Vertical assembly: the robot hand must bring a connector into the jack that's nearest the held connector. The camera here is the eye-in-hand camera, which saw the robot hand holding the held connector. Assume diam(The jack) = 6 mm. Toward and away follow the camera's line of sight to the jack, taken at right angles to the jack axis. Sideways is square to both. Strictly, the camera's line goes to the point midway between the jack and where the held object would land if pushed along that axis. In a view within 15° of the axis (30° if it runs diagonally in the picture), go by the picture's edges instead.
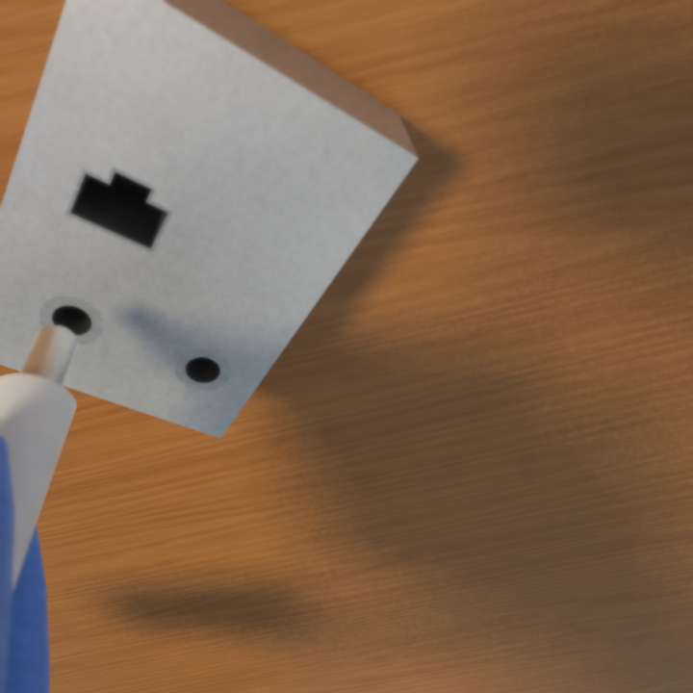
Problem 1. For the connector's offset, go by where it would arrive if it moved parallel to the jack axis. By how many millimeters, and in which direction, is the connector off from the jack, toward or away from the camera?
6 mm toward the camera

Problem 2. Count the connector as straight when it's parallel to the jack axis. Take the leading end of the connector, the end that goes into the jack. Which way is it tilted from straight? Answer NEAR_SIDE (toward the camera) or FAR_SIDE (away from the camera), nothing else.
NEAR_SIDE
